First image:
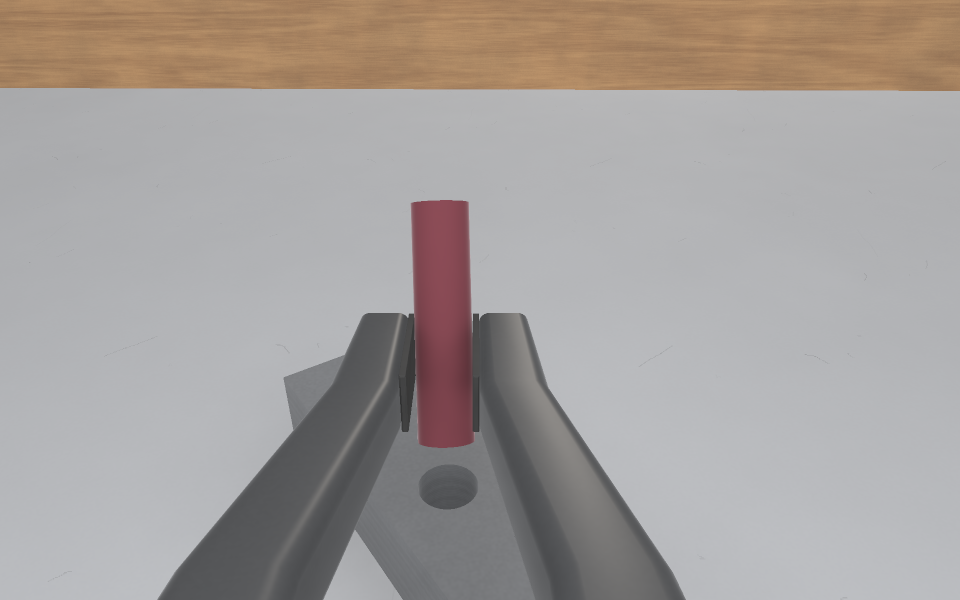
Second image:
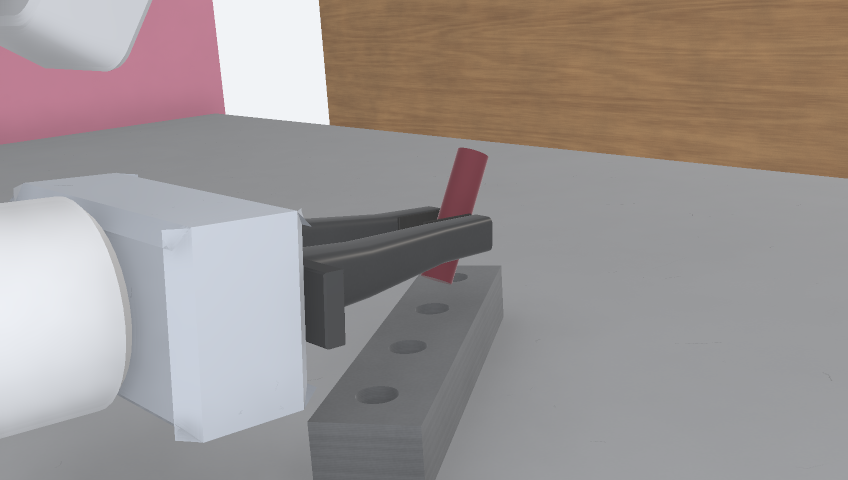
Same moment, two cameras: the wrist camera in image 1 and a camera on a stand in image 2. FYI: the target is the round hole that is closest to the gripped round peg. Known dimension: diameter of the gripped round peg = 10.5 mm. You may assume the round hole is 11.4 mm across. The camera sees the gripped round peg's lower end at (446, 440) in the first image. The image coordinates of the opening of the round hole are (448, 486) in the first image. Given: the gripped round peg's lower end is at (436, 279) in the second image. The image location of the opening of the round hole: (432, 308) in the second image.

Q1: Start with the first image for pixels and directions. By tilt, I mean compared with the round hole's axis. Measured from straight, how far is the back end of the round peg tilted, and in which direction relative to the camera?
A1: 29°, away from the camera

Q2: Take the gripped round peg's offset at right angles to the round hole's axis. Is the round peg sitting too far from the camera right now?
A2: Yes

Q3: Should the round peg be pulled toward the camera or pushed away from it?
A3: pulled

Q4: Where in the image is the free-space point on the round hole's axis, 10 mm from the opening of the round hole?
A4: (446, 446)

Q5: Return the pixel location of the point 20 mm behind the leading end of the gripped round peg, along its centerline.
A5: (443, 332)

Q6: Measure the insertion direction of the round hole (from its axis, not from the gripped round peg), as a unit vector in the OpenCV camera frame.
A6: [0.01, 0.84, 0.53]

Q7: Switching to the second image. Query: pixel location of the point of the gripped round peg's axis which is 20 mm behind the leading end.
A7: (453, 221)

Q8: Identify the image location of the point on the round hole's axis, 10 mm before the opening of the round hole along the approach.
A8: (430, 279)

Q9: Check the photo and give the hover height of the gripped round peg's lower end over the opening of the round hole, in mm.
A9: 9

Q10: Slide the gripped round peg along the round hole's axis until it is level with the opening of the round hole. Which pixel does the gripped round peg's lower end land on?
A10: (437, 306)

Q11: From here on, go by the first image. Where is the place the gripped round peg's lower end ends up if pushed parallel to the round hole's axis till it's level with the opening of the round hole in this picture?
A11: (447, 475)
